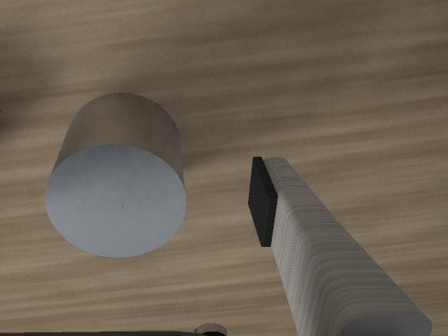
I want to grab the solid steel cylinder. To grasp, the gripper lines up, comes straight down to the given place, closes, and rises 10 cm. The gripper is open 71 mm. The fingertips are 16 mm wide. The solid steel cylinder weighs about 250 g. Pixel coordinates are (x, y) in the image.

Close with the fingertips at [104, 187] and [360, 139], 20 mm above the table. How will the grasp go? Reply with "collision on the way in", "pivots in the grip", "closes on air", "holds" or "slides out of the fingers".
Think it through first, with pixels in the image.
Way in: a finger hits the solid steel cylinder at [101, 234].
Answer: collision on the way in
